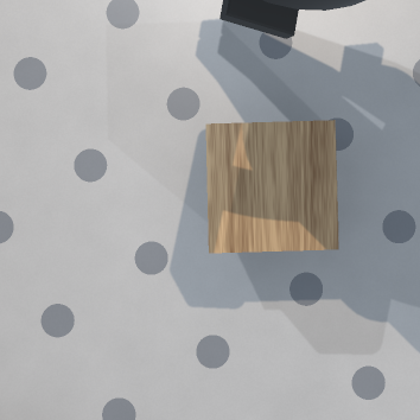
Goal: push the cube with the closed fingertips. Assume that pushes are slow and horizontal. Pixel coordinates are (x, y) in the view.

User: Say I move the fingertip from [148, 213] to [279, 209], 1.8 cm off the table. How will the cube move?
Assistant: It slides, and turns counterclockwise by about 20° (seen from above).

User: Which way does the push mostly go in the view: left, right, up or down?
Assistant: right
